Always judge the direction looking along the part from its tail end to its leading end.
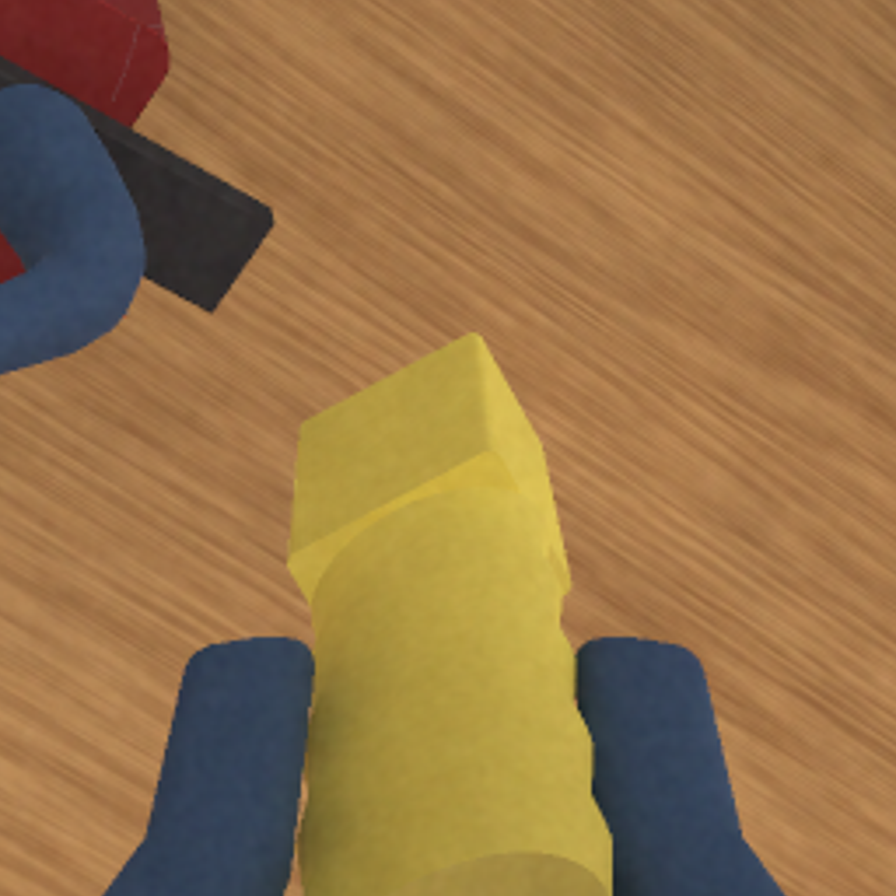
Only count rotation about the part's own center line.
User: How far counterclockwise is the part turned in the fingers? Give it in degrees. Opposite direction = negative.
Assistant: 29
